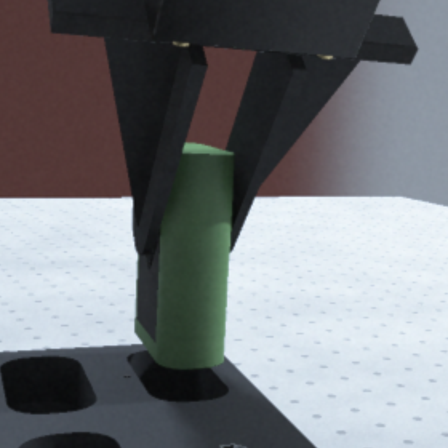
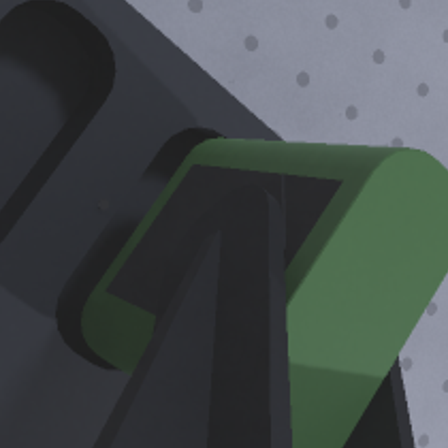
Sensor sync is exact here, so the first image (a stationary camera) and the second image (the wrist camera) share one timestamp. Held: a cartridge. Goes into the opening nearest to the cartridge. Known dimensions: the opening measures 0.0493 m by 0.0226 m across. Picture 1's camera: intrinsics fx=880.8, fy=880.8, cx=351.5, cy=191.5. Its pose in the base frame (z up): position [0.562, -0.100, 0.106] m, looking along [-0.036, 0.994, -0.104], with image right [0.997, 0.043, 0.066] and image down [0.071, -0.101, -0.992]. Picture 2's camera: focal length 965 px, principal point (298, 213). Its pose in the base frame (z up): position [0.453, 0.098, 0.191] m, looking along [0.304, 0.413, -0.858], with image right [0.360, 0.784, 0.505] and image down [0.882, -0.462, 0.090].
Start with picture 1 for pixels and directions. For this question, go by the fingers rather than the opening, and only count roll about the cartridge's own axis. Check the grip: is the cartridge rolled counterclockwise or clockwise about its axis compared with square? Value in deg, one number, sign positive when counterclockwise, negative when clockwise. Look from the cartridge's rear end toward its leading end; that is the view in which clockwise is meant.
0
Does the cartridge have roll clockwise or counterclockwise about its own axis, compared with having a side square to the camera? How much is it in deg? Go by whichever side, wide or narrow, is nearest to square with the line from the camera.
Counterclockwise, 14°
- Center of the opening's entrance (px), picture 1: (175, 373)
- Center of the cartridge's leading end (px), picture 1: (176, 345)
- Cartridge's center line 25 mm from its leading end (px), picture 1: (180, 261)
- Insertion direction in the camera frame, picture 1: [-0.07, 0.99, 0.10]
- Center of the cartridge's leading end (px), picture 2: (178, 253)
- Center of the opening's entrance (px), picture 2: (160, 247)
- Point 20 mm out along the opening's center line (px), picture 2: (205, 261)
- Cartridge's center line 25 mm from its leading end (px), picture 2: (241, 272)
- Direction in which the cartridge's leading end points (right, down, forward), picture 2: [-0.51, -0.09, 0.86]
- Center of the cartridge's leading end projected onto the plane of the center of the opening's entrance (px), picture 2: (160, 247)
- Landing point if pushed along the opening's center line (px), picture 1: (175, 373)
